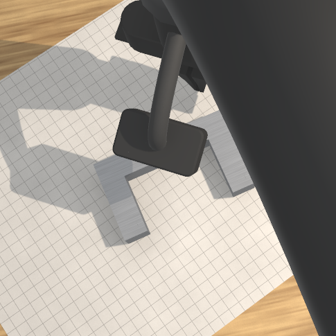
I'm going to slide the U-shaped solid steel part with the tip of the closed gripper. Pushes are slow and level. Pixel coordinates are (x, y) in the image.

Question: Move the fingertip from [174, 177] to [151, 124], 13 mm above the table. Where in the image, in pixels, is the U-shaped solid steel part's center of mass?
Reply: [170, 167]

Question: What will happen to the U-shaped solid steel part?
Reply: It slides along with almost no turn.
